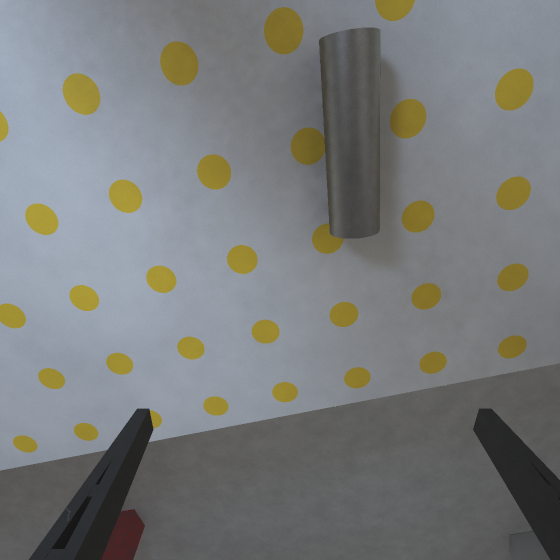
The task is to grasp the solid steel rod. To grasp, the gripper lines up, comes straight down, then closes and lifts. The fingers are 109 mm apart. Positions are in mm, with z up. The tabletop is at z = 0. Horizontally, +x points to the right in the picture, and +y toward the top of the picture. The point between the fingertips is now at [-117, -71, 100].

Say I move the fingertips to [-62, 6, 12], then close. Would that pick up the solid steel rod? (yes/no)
yes

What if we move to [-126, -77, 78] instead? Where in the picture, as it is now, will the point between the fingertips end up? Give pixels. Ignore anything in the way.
[287, 387]

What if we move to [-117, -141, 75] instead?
[303, 489]

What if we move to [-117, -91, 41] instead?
[302, 360]

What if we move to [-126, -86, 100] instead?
[285, 450]

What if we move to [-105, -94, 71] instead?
[334, 410]

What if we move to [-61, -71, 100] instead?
[480, 419]

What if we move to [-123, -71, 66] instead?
[294, 357]

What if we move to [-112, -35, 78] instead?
[327, 294]
